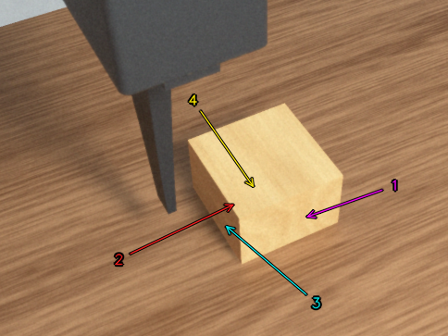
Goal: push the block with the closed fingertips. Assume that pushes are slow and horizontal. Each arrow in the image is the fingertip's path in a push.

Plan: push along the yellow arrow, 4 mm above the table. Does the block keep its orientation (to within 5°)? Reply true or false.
true
